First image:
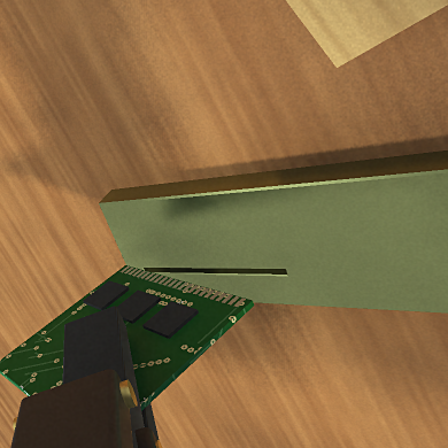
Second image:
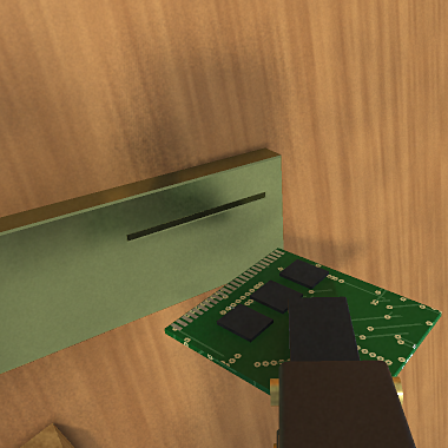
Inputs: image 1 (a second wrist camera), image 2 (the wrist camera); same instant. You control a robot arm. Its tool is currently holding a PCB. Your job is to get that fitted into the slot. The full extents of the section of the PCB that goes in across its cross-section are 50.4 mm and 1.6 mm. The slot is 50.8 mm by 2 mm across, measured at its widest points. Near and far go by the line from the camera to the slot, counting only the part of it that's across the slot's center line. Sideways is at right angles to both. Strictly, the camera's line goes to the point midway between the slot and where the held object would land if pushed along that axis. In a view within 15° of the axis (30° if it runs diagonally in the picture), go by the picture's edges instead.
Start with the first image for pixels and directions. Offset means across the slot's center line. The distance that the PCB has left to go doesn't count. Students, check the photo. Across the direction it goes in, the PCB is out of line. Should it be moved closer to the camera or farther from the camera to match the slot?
Farther

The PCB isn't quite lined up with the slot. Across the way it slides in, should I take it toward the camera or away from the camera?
away

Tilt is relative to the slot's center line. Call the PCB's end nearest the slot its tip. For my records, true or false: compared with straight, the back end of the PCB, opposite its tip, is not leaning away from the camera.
False

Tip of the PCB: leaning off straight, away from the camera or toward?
Toward

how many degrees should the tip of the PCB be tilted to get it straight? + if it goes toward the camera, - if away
-10°

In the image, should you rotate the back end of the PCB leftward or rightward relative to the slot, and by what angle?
Rightward, 14°

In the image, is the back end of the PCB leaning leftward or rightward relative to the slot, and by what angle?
Leftward, 14°

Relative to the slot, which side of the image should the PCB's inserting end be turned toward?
Left
